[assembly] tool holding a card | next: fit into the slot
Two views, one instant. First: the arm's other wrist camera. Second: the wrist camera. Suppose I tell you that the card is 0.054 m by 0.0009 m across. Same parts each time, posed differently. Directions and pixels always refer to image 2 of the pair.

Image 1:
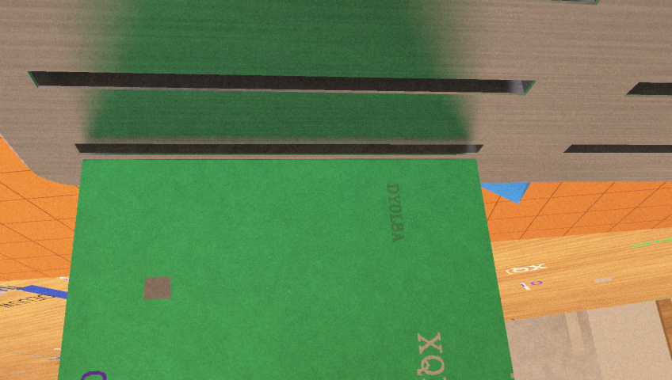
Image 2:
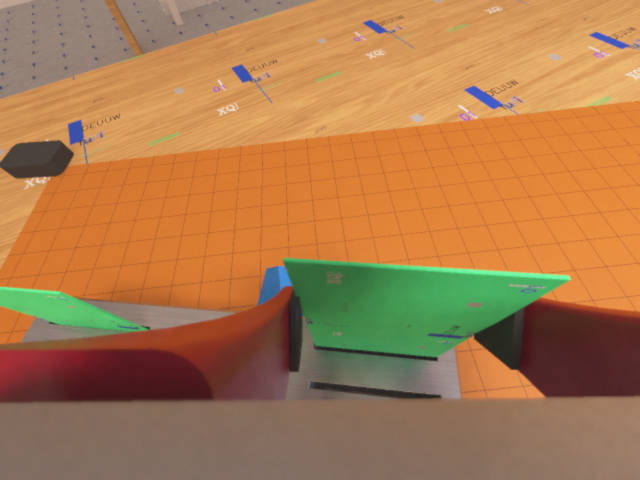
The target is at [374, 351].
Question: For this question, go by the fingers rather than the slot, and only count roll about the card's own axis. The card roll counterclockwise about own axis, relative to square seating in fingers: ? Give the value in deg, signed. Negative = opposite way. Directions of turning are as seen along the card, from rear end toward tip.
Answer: -6.4
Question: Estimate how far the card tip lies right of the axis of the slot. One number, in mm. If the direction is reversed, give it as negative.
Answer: 0.1
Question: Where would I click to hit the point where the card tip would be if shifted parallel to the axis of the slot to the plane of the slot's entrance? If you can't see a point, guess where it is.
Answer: [374, 350]

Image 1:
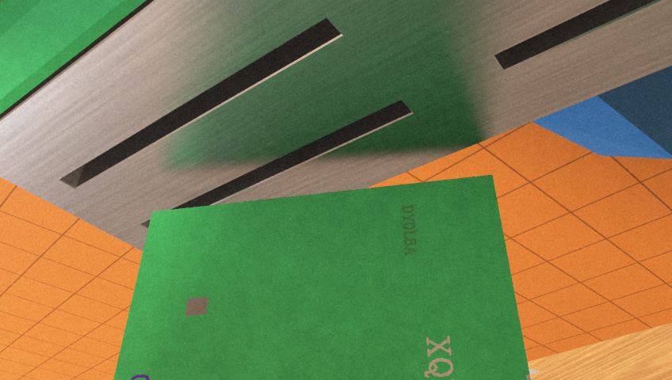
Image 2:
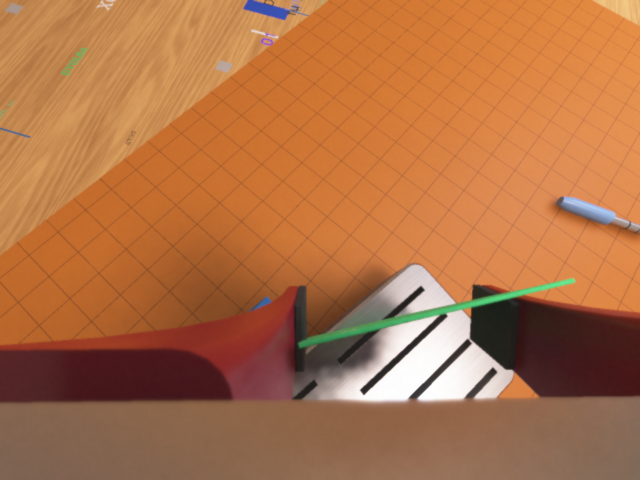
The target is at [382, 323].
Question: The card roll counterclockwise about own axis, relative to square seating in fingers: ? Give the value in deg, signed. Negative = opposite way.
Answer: 12.2
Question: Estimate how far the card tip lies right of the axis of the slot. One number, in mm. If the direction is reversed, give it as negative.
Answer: -9.5
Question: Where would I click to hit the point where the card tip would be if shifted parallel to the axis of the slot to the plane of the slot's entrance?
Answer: [363, 325]

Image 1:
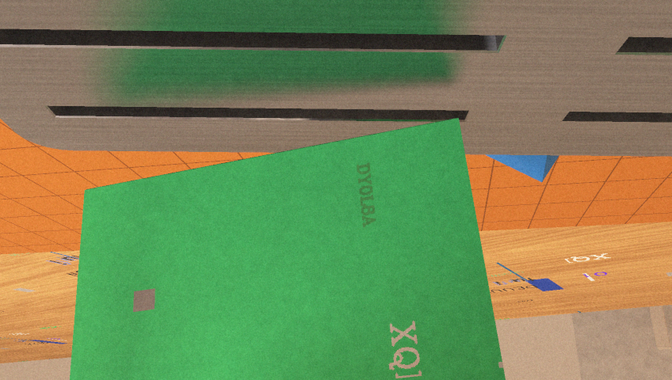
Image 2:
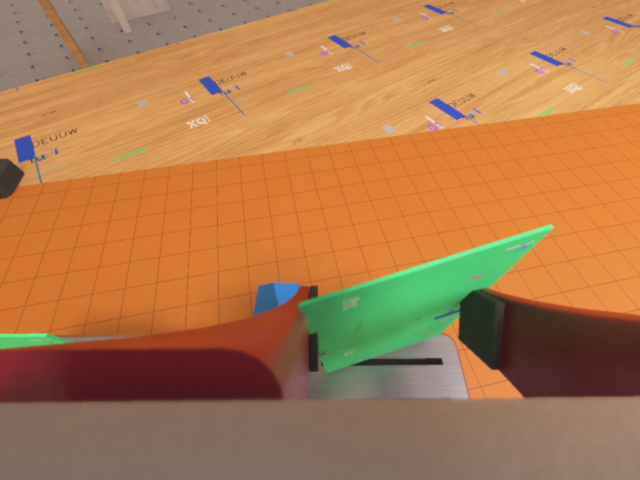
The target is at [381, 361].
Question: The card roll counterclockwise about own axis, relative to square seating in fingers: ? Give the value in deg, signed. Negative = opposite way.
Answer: 15.9
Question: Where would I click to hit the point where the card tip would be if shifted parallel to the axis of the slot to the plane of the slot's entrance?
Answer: [381, 355]

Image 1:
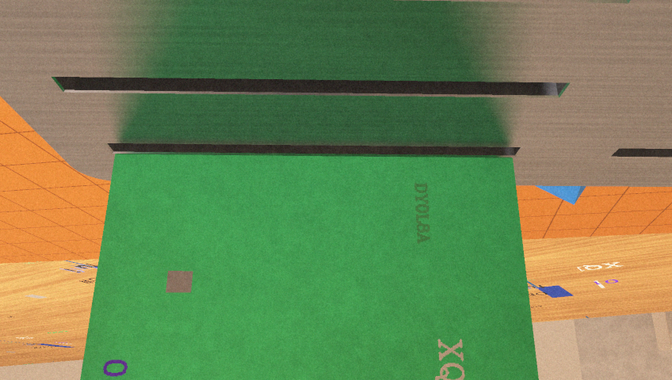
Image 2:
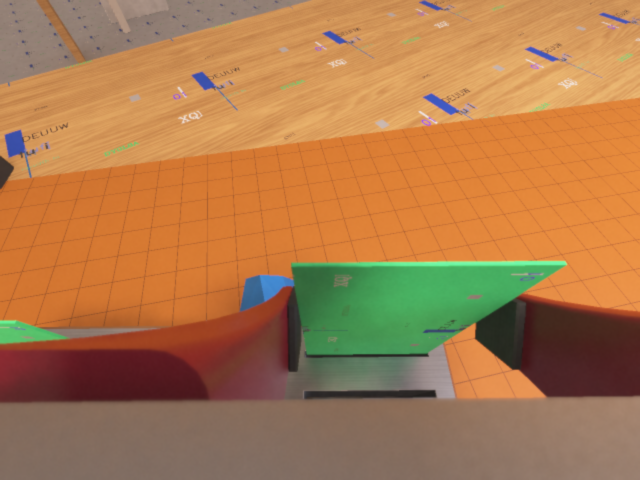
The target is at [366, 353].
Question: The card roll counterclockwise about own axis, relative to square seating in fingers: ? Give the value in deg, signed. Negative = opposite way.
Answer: 0.0
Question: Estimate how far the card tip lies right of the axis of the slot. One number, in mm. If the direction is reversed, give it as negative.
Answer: 0.0
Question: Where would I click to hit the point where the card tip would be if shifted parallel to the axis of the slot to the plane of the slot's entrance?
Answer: [366, 353]
